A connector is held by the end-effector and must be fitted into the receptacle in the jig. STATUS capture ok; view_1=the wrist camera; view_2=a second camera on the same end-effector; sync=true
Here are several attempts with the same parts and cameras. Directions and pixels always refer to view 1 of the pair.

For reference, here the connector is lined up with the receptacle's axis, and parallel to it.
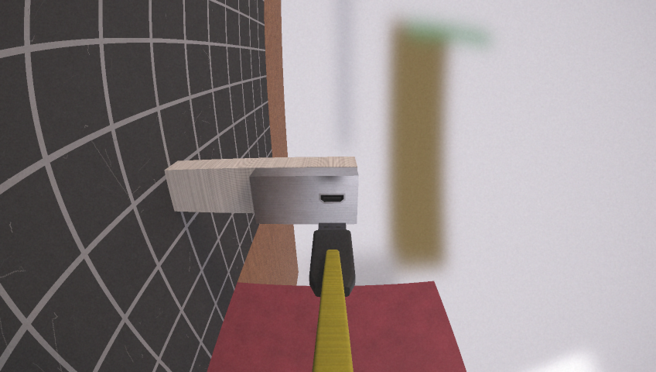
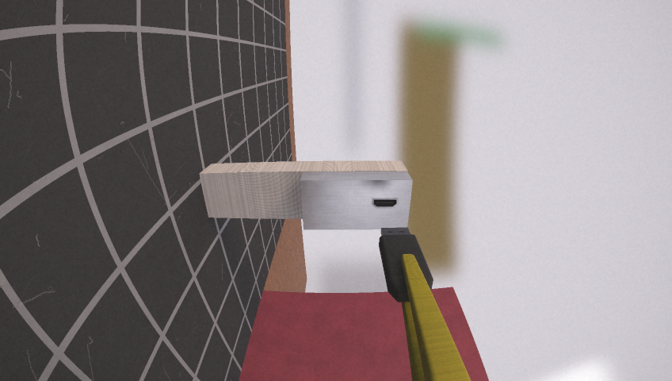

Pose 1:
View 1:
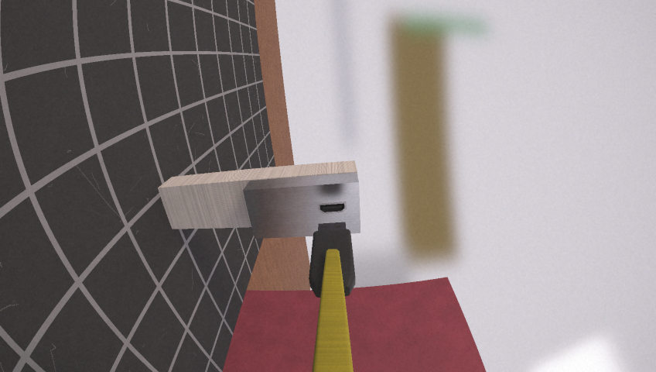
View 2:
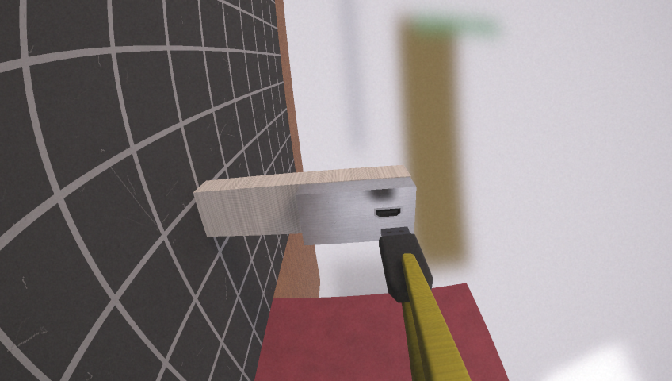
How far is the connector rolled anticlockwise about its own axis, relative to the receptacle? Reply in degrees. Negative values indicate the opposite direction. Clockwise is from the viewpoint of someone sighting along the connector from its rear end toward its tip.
0
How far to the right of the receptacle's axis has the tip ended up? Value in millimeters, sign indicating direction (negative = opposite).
0.0
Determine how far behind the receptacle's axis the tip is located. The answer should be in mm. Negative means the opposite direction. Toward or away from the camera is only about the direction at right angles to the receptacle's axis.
0.0
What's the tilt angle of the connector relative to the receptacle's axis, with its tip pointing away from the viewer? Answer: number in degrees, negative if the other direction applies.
0
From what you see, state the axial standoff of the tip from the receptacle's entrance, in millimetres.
19.9
